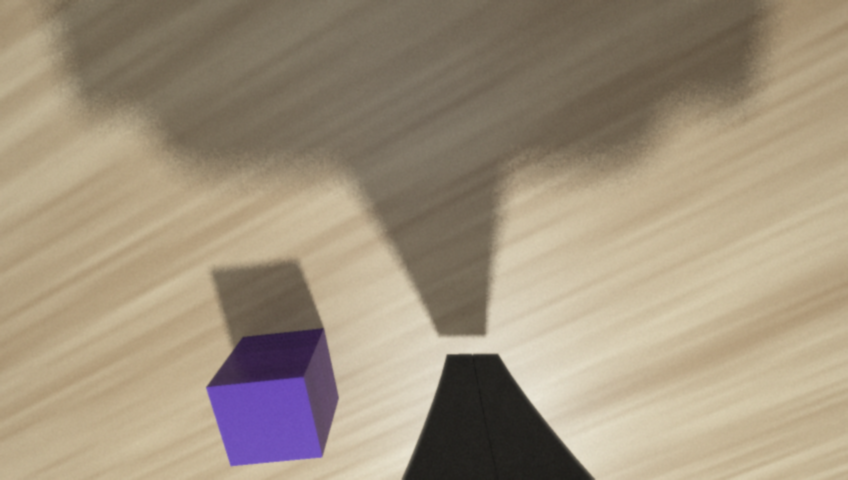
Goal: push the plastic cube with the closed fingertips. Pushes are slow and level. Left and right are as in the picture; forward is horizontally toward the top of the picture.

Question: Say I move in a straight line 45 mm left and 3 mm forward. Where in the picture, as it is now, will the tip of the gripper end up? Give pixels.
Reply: [280, 358]

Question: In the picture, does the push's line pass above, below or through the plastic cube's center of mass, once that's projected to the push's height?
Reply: Above it

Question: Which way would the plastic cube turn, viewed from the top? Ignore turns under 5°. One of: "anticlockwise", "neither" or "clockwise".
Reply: anticlockwise

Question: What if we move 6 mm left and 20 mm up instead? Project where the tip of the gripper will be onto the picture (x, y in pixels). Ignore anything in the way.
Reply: [449, 427]

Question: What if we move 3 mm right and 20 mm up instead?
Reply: [495, 426]

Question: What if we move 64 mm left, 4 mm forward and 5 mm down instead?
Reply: [209, 342]
